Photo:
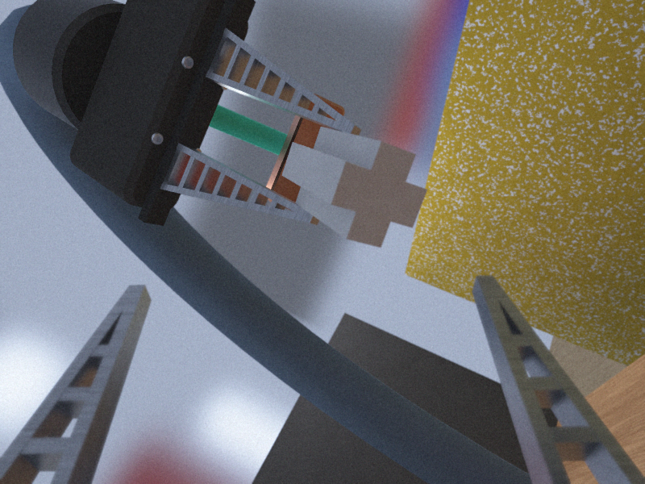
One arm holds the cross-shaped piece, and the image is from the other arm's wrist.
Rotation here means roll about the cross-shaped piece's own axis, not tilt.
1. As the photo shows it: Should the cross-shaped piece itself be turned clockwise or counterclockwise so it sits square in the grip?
Clockwise

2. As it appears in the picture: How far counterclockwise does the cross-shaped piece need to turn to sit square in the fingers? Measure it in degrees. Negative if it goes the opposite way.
-6

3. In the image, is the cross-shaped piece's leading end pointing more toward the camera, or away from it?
Toward
